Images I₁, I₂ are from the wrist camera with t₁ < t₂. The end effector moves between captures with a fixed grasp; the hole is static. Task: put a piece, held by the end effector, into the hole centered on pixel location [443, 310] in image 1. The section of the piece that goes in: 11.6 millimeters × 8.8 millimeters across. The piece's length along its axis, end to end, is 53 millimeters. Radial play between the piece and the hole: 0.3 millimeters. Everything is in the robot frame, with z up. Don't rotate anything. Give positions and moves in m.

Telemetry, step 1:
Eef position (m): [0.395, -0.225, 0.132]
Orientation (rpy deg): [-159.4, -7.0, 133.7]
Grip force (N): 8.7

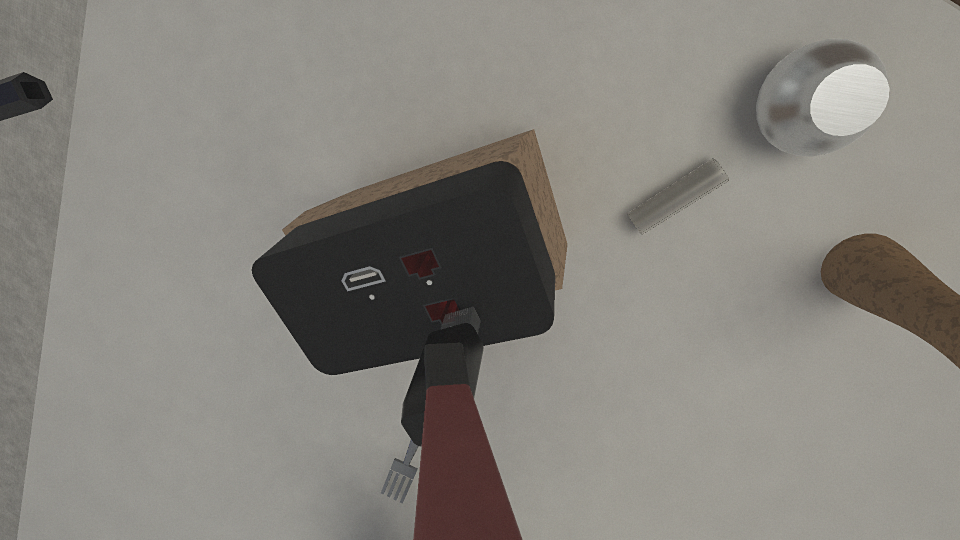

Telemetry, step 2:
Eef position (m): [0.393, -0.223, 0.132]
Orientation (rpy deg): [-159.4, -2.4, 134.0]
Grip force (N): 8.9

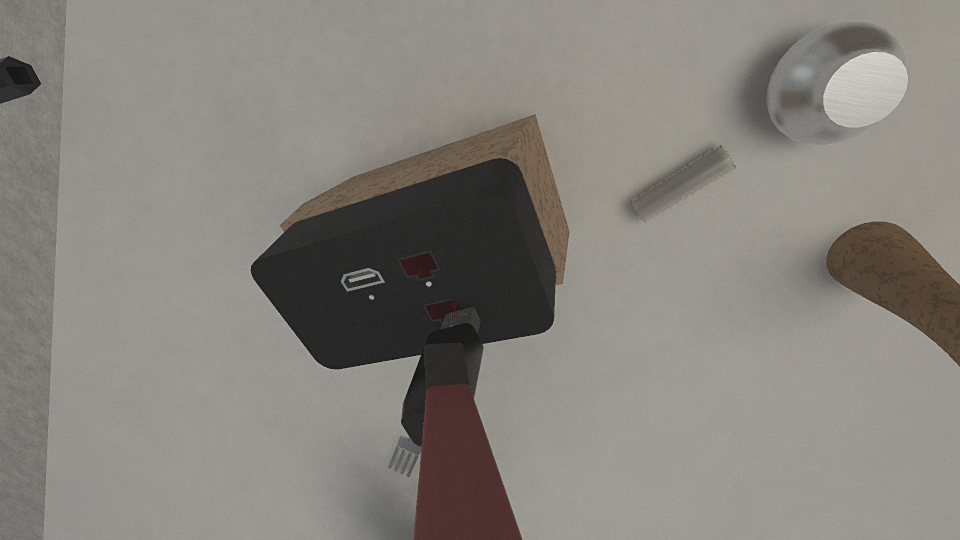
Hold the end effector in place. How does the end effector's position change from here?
[0.000, 0.000, 0.000]
